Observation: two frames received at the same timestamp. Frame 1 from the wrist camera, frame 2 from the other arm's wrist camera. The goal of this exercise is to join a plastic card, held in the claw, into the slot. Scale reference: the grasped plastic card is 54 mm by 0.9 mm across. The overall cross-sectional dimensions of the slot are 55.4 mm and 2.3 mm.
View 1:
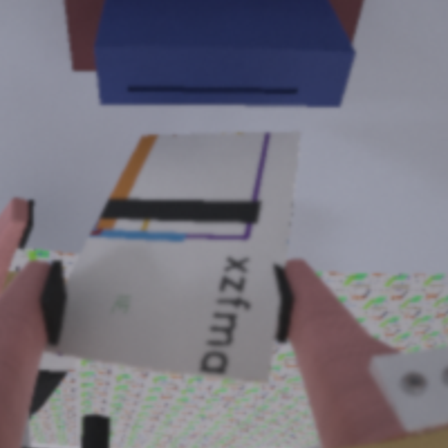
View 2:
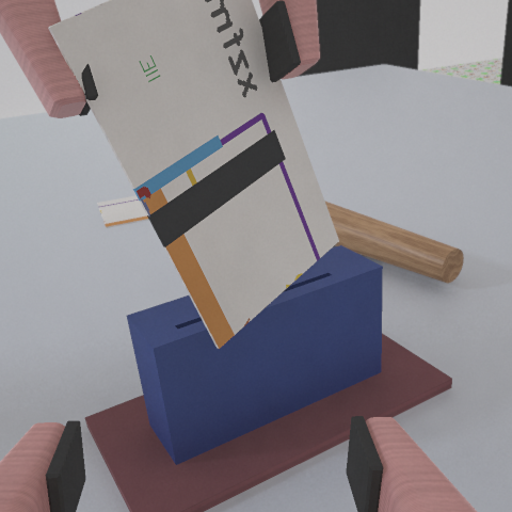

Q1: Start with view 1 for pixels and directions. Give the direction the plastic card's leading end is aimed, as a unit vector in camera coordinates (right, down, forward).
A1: [0.21, -0.60, 0.77]
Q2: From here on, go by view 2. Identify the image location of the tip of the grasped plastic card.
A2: x=282, y=291
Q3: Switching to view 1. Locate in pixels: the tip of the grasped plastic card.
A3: x=218, y=133
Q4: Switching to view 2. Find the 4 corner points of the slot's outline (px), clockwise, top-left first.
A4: x=175, y=325, x=328, y=272, x=332, y=275, x=178, y=329
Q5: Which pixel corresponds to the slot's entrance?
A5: x=258, y=299
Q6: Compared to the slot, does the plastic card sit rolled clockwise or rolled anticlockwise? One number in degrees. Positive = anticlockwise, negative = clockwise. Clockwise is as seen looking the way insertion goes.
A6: 14.0
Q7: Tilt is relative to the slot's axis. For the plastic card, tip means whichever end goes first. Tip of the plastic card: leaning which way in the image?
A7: Right
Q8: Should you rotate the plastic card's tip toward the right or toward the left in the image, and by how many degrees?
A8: Toward the left, 16.9°
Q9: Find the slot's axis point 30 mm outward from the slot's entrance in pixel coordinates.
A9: x=249, y=208
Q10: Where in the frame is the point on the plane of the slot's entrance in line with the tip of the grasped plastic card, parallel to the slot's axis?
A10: x=284, y=313
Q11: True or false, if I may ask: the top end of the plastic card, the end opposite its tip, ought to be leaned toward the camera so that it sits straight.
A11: False
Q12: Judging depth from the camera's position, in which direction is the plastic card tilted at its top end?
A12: Toward the camera's position
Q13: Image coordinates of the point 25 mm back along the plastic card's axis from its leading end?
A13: x=250, y=217
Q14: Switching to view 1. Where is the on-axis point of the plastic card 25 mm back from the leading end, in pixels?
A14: x=202, y=183
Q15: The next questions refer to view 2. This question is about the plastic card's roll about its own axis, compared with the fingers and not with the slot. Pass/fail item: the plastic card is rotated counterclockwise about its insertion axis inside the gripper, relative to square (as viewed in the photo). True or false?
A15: True
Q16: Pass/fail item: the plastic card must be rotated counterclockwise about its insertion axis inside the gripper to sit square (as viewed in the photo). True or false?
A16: False
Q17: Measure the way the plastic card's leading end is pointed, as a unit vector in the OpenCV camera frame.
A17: [0.36, 0.81, 0.47]
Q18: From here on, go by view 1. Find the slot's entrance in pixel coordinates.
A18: x=214, y=89
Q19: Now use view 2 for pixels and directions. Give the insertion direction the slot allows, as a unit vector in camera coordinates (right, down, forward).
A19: [0.08, 0.88, 0.46]
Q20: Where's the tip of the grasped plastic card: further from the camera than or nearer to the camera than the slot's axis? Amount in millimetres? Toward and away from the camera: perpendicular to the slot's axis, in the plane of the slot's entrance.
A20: 10 mm nearer
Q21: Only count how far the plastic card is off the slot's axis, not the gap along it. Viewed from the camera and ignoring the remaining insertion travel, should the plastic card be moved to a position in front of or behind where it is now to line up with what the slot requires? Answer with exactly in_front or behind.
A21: behind
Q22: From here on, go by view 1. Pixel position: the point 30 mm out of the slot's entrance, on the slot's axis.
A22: x=221, y=156
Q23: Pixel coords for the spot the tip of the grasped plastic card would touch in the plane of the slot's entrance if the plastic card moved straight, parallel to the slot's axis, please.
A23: x=216, y=119
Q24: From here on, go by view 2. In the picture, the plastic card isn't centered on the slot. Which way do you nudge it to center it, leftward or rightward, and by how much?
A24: Leftward, 8 mm
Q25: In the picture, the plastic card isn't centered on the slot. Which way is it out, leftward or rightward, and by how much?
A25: Rightward, 8 mm
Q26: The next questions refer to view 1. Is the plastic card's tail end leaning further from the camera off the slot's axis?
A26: no
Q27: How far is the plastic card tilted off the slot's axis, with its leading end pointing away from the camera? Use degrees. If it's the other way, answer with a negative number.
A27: 9.1
